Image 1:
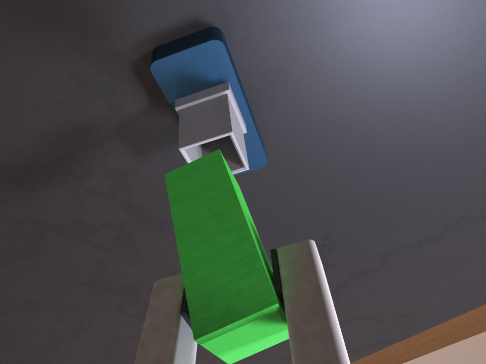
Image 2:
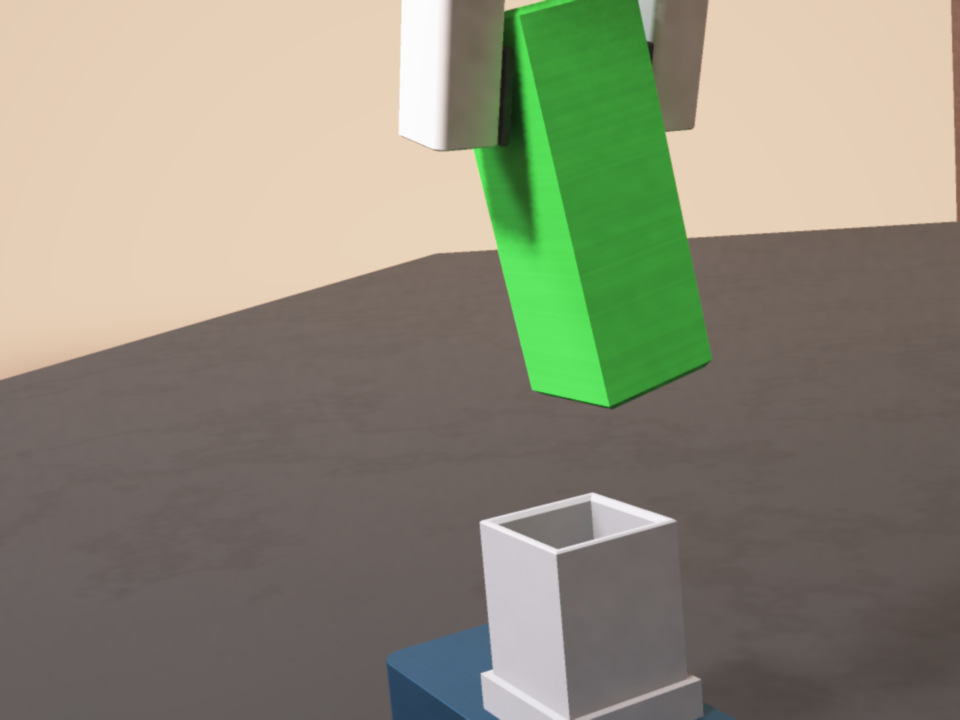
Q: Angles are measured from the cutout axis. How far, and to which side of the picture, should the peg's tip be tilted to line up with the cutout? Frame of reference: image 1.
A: 9.8° to the right
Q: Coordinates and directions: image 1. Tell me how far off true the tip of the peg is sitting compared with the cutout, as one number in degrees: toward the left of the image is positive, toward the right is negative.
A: 9.8°
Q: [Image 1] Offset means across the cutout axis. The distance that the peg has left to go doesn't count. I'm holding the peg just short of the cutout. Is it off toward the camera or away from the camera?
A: It's off toward the camera.
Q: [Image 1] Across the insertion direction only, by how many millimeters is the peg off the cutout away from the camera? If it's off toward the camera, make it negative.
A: -19.1 mm
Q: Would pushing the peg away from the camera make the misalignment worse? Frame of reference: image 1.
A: No
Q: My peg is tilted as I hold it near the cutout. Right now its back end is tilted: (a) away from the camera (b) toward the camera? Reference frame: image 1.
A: b
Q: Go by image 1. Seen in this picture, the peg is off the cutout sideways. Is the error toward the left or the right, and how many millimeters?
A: Toward the left, 6.1 mm
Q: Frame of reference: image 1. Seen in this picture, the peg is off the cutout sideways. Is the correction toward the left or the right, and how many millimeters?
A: Toward the right, 6.1 mm
